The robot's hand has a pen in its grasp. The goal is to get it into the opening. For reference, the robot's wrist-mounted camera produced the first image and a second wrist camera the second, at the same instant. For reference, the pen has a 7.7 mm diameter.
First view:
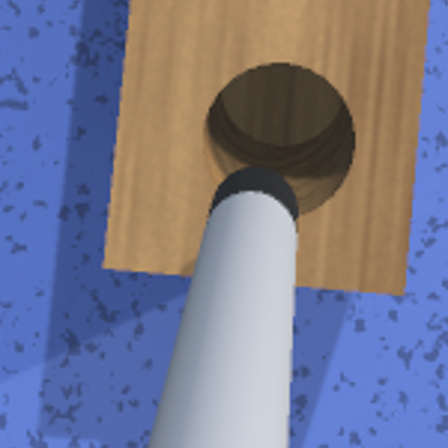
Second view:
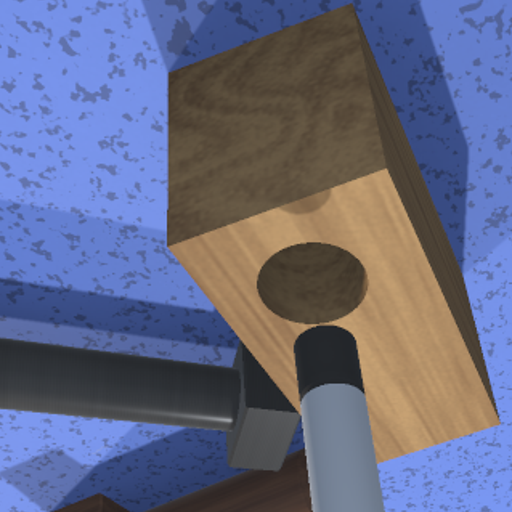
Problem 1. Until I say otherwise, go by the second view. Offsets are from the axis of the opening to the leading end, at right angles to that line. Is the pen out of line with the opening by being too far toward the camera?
Yes
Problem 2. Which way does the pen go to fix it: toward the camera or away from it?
Away from the camera, 3.5 mm.
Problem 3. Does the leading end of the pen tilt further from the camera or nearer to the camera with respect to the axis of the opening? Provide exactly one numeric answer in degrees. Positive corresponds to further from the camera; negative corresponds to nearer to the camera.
0
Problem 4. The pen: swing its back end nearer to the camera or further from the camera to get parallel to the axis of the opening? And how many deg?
0°
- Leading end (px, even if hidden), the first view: (254, 208)
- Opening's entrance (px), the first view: (278, 140)
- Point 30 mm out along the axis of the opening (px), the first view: (273, 223)
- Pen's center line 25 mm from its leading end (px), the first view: (241, 294)
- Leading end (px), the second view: (324, 340)
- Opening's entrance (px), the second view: (313, 285)
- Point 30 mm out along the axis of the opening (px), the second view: (335, 464)
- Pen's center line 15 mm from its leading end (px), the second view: (338, 436)
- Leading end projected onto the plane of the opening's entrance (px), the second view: (314, 265)
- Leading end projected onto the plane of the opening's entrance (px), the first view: (258, 172)
